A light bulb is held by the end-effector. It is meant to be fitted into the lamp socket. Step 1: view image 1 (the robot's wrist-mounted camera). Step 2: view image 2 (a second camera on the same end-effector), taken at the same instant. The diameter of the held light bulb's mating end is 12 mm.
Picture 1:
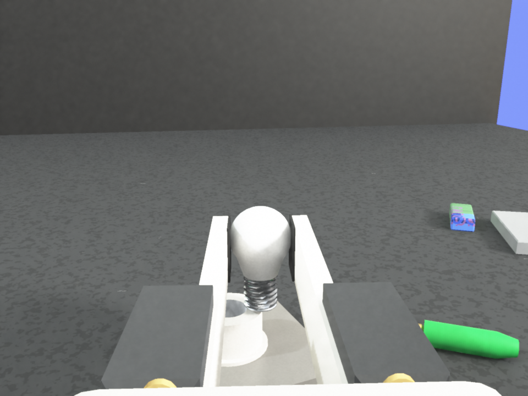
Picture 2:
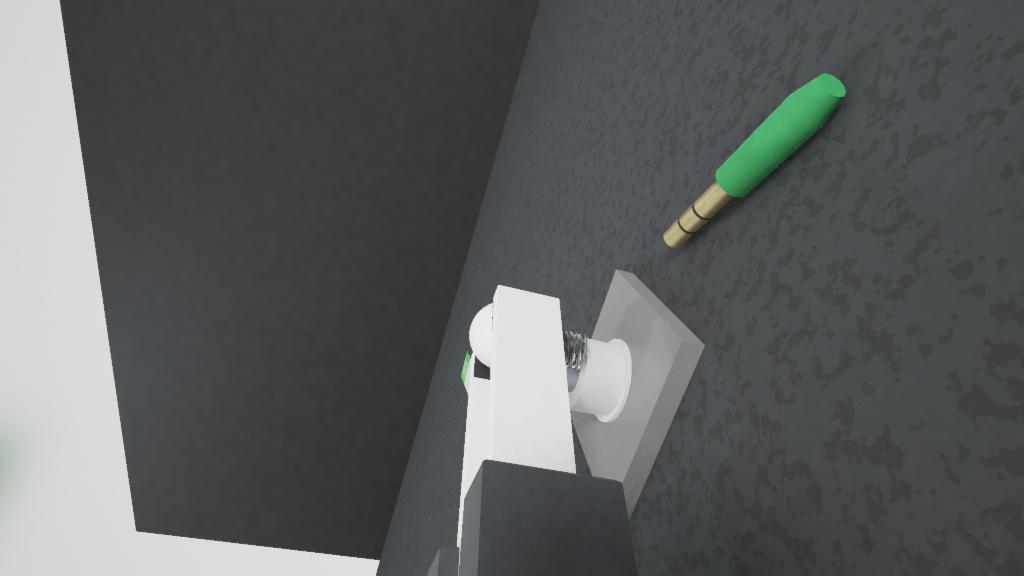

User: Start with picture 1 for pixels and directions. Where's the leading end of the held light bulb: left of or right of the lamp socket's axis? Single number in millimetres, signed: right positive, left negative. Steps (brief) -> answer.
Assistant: Leading end at (260, 304), lamp socket at (228, 308)
Gap along the axis ≈ 1.8 mm
Pushed straight in, it lands at (260, 309)
Its miss has a component of 32.4 px right
Scale that way ≈ 2.81 px/mm
Offset = 32.4 / 2.81 = 11.5 mm
=> 11.5
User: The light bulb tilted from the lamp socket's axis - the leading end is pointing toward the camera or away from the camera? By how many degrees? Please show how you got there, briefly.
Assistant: If it were straight, the light bulb would be seen about 62° from end-on
It's seen about 62° from end-on
Its tail end leans 62 - 62 = 0°
=> 0 degrees
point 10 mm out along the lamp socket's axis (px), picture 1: (227, 282)
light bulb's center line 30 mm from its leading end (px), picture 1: (260, 224)
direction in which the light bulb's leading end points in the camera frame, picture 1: [0.00, 0.96, 0.27]
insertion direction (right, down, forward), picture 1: [0.00, 0.96, 0.27]
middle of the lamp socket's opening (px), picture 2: (572, 372)
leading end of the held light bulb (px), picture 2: (580, 351)
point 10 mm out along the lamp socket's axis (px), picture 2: (544, 366)
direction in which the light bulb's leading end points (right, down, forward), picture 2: [0.96, 0.22, 0.19]
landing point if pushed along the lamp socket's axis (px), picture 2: (586, 352)
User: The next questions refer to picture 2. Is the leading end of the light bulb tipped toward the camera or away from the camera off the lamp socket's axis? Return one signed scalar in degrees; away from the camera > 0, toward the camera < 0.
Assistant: 0
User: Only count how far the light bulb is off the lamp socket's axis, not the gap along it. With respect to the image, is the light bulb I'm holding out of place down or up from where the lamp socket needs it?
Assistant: up
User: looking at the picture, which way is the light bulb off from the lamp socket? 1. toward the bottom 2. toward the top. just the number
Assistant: 2
